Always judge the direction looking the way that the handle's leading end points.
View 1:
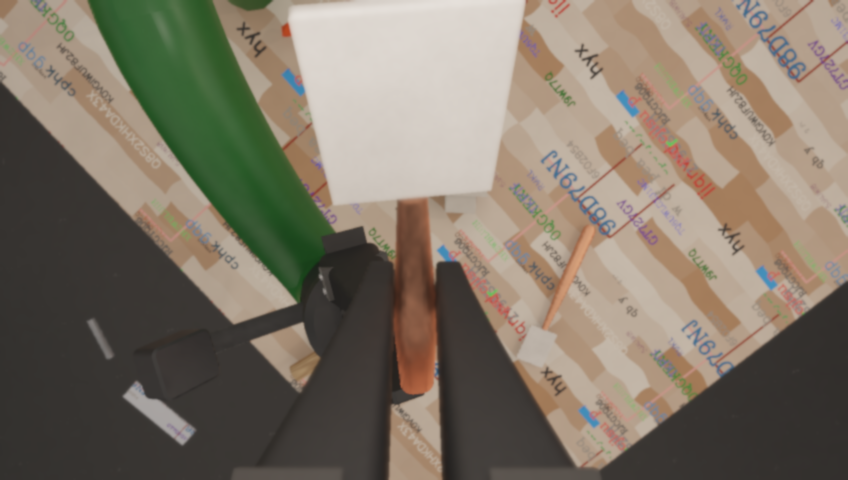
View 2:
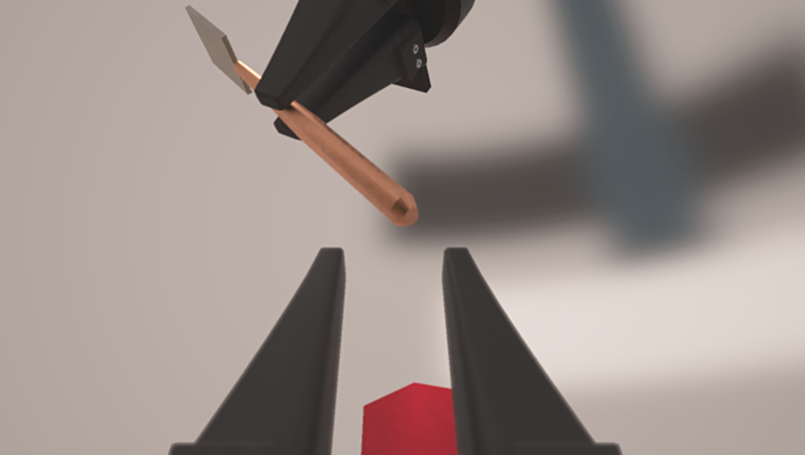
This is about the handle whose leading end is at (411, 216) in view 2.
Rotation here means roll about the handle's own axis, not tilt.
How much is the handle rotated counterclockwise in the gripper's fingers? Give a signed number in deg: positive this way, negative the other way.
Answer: +6

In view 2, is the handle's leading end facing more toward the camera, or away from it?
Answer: toward
